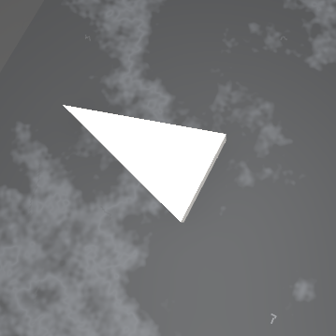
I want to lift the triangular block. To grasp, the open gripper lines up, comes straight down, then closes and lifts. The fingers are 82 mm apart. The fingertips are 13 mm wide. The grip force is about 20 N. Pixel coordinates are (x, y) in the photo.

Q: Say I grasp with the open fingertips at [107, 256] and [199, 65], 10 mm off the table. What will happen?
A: It's held firmly, and lifts cleanly.
